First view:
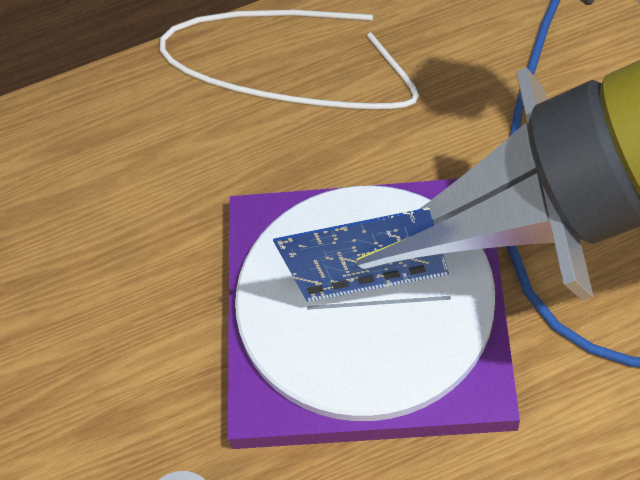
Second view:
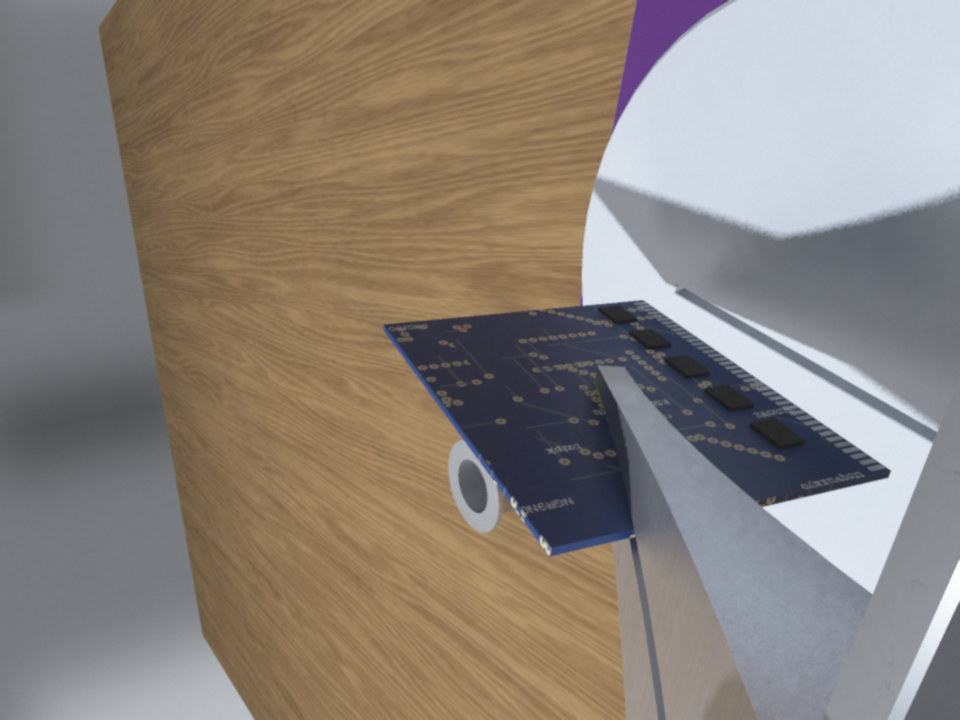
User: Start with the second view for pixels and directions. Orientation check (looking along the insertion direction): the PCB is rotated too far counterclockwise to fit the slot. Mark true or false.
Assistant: True
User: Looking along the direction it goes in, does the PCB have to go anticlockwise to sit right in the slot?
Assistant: No
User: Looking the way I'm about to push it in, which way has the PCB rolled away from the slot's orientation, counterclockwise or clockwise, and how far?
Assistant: Counterclockwise, 3°.
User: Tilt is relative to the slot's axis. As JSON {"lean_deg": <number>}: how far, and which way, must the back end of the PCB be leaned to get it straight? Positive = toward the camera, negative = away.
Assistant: {"lean_deg": 7}
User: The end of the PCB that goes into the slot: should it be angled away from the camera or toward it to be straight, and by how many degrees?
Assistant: Away from the camera, 7°
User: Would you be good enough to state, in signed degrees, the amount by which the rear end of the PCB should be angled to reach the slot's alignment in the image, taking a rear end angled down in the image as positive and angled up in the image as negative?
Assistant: +5°
